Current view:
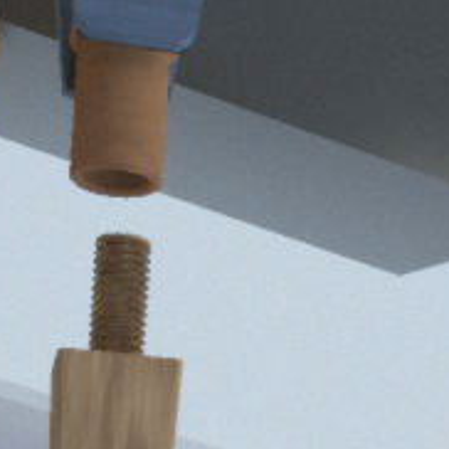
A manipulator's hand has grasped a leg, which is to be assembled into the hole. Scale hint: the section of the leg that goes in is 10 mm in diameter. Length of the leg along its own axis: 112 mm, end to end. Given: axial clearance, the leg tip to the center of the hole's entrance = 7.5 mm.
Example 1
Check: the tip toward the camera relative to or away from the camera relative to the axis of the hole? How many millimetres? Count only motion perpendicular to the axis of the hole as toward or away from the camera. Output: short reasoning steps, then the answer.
Tip at [123, 241], hole at [115, 182]
Gap along the axis ≈ 7.5 mm
Pushed straight in, it lands at [126, 199]
Its miss has a component of 15.3 px away from the camera
Scale that way ≈ 1.99 px/mm
Offset = 15.3 / 1.99 = 7.7 mm
Answer: 7.7 mm away

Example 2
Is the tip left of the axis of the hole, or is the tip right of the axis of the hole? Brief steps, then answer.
Tip at [123, 241], hole at [115, 182]
Gap along the axis ≈ 7.5 mm
Pushed straight in, it lands at [126, 199]
Its miss has a component of 11.7 px right
Scale that way ≈ 5.95 px/mm
Offset = 11.7 / 5.95 = 2.0 mm
Answer: Right

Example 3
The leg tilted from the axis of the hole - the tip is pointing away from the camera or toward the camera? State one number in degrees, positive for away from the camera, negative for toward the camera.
2

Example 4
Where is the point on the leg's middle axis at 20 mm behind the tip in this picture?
[116, 354]

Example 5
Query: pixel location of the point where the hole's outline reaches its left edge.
[82, 179]

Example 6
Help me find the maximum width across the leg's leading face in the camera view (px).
56

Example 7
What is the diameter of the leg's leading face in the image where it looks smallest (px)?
18

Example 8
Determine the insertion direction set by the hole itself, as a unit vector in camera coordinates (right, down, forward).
[0.05, -0.99, 0.12]

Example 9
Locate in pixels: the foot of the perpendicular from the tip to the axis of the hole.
[112, 226]

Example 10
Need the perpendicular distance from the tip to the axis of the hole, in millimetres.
7.9
